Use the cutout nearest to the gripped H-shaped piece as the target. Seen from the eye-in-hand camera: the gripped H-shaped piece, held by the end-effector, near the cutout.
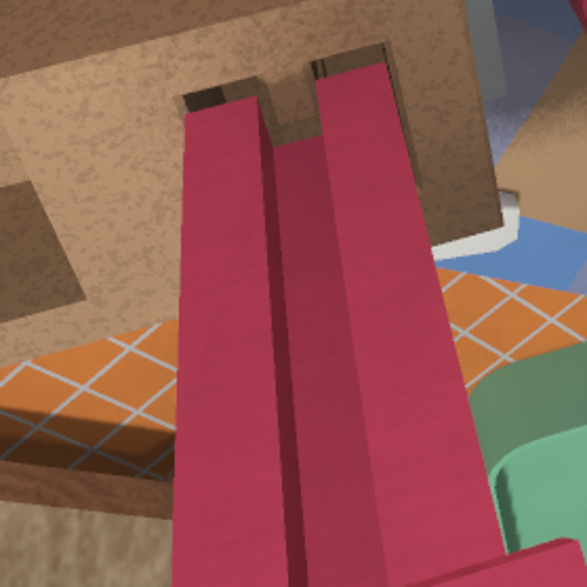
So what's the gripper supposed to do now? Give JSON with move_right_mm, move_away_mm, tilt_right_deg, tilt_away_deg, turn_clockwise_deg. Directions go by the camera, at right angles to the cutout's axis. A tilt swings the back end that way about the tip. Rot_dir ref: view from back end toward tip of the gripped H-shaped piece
{"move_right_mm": 0.0, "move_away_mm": 0.0, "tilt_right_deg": 0, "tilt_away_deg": 0, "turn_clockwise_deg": 0}
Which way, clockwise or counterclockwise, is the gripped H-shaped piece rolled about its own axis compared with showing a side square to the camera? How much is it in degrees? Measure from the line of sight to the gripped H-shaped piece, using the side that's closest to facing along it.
7° counterclockwise
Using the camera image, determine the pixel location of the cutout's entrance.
[306, 147]
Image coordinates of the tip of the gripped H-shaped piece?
[306, 154]
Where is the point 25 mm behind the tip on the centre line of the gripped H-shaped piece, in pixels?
[326, 315]
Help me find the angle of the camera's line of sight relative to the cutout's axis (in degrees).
45
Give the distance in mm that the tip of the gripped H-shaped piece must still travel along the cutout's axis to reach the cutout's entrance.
1 mm
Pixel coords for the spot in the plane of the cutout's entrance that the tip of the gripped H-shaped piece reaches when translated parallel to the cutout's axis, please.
[305, 148]
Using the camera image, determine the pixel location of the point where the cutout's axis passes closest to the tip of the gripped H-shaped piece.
[306, 154]
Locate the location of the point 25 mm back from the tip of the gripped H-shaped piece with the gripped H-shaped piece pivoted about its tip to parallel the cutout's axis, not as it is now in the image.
[326, 315]
